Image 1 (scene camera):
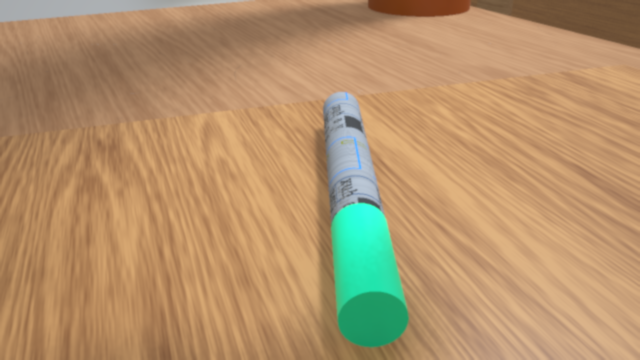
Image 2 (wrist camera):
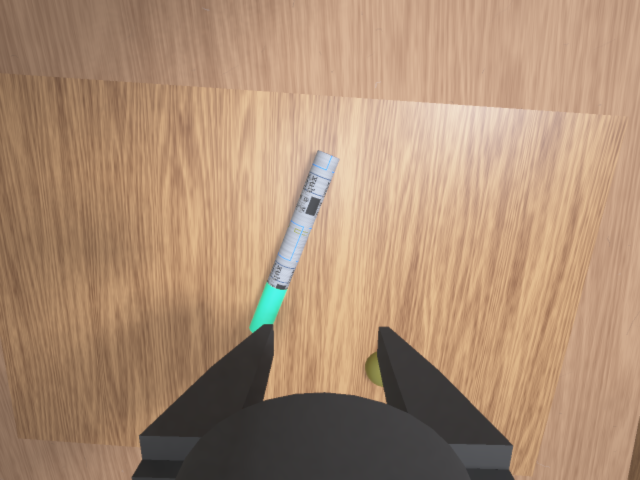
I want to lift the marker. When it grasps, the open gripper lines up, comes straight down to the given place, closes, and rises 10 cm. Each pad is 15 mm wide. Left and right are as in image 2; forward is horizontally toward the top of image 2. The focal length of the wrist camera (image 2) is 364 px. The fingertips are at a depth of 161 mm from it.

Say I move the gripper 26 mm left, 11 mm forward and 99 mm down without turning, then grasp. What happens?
It slips out of the fingers as they lift.

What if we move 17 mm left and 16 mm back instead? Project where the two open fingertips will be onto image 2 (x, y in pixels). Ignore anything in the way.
(238, 368) and (339, 371)

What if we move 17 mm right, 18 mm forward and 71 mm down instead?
(317, 254) and (391, 255)

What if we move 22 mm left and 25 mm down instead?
(238, 312) and (328, 314)

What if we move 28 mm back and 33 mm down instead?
(284, 354) and (367, 355)
